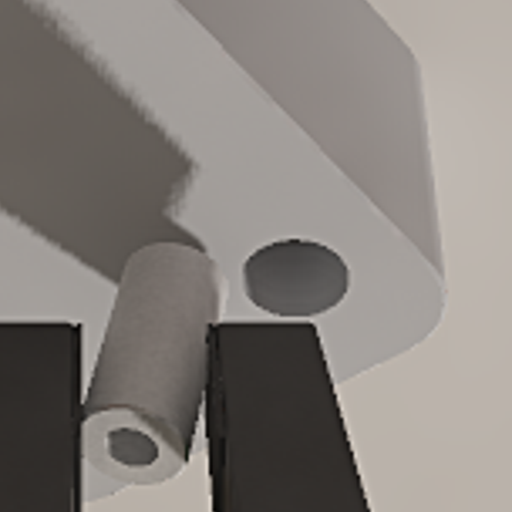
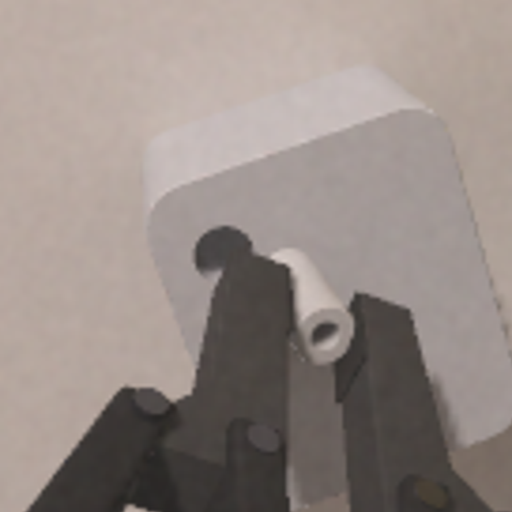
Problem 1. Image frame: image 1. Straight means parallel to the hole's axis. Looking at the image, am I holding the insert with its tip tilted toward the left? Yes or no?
No

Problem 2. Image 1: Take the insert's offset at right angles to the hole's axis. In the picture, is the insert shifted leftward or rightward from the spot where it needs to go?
It's shifted leftward.

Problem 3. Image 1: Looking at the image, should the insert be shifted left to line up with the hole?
No

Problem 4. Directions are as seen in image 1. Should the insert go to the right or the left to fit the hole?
It should go to the right.
